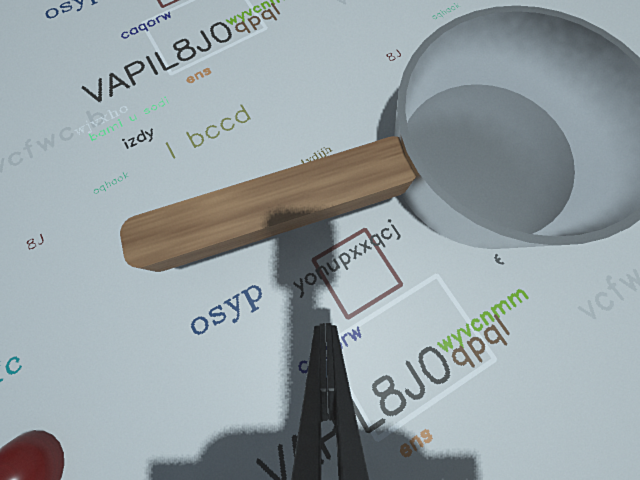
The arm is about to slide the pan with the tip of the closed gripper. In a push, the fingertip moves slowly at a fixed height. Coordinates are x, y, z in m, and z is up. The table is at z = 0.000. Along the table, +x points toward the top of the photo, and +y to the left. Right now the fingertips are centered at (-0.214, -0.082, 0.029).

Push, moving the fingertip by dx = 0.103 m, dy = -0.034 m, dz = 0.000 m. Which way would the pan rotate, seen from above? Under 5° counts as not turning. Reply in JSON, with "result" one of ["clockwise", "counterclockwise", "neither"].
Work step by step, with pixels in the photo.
The push goes from (325, 336) to (398, 105).
In the photo, it goes mostly up.
The center of mass is at (477, 152). Projected to the push's height, it's at (493, 136).
The push's line passes left of the center of mass.
Pushing up, left of the center of mass, turns it clockwise.
Answer: {"result": "clockwise"}

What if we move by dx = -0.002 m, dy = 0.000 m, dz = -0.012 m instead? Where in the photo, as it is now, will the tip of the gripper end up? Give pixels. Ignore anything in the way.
(325, 338)

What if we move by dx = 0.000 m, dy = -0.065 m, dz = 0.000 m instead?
(494, 336)

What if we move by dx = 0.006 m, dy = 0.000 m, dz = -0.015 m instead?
(325, 319)

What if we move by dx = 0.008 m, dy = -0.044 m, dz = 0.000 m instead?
(437, 315)

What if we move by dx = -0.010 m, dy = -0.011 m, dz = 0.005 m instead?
(357, 366)

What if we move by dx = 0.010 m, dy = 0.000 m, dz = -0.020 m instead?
(325, 310)

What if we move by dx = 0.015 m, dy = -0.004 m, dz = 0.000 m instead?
(335, 297)
